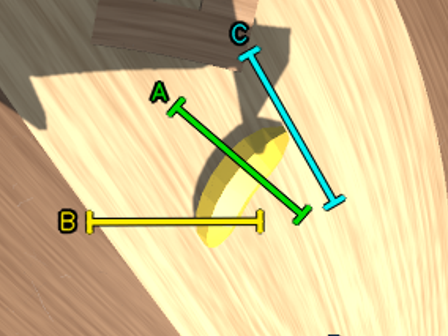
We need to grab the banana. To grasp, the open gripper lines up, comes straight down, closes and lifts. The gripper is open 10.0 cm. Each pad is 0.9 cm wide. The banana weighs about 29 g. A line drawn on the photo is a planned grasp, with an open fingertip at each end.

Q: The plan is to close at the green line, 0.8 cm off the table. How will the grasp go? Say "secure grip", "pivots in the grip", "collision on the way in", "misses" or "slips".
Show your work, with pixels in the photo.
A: Open fingertips: (176, 106) and (302, 214)
Way in: clear.
The fingers overlap it by 1.6 cm from their tips.
Width at the pads: 2.6 cm
Once gripped, the pads press on it head-on.
Weight: about 29 g
Center of mass: (236, 186), 1.2 cm horizontally from the middle of where it's gripped
The pads can hold that.
Answer: secure grip
